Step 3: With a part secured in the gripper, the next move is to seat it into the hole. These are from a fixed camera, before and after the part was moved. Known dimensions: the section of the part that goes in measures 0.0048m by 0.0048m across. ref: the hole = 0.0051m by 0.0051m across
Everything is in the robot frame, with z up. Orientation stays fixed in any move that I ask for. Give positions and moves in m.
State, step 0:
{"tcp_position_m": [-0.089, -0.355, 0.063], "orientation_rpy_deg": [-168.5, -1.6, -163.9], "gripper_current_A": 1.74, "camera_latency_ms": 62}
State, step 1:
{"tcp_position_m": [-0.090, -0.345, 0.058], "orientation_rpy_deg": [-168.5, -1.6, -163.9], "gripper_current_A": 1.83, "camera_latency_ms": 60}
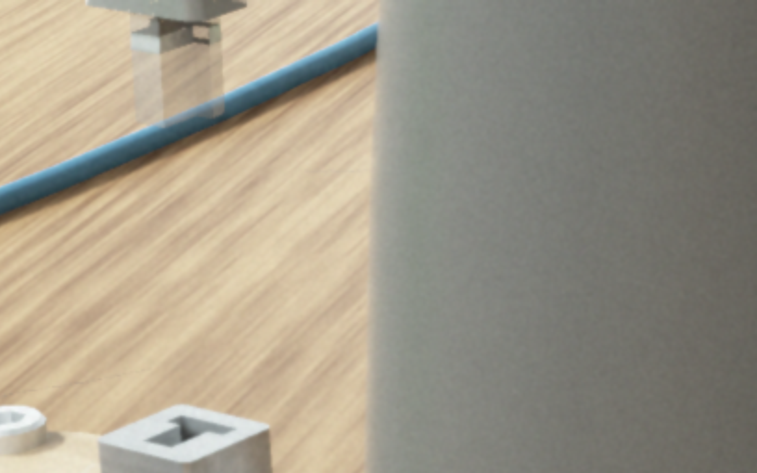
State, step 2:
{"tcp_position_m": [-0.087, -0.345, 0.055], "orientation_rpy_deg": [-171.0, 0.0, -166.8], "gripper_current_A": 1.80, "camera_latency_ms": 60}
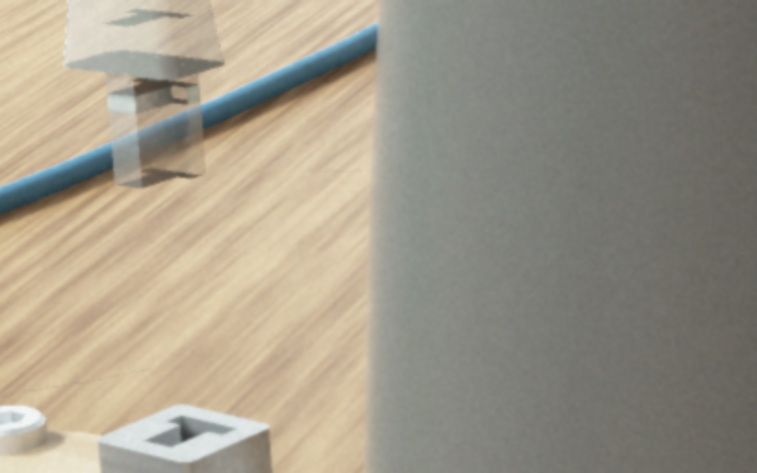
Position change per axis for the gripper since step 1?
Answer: [0.003, 0.000, -0.003]
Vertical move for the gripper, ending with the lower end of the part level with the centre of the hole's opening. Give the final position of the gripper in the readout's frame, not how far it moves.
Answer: [-0.087, -0.345, 0.038]
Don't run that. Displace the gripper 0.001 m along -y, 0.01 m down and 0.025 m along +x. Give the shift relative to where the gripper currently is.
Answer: [0.025, -0.001, -0.010]
